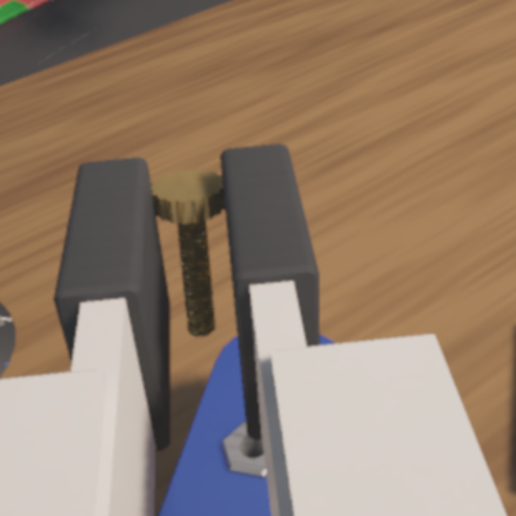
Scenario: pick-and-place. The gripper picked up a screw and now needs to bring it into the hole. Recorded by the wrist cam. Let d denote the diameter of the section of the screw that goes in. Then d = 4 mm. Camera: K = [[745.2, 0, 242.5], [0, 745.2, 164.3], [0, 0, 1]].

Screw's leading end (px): (201, 329)
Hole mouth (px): (253, 446)
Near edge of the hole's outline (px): (254, 458)
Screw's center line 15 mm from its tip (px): (192, 235)
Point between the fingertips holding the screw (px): (193, 233)
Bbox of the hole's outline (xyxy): [239, 434, 267, 458]
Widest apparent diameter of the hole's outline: 28 px
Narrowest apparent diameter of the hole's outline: 24 px
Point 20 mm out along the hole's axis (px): (245, 362)
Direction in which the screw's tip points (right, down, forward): [0.06, 0.91, 0.41]
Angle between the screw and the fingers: 100 degrees
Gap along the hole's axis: 30 mm
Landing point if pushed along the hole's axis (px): (219, 460)
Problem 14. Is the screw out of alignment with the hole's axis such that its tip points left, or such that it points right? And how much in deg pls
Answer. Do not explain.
1 degree left
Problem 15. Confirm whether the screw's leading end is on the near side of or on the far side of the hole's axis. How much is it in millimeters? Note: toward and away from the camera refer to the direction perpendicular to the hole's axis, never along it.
2 mm to the near side
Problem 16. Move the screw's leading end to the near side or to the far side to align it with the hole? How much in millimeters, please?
2 mm to the far side
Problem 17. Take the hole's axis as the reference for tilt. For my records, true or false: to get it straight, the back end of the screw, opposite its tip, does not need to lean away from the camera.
True
